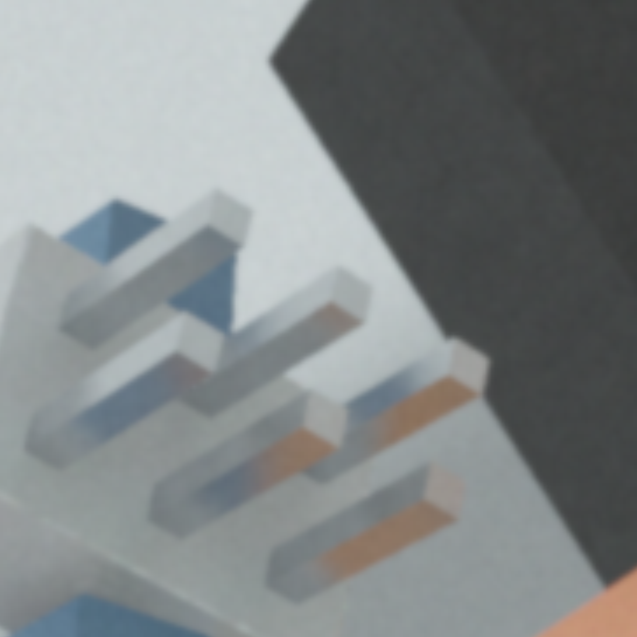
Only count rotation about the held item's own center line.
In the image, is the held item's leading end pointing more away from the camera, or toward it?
toward

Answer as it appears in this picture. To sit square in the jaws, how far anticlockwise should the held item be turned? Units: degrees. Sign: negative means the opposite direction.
10
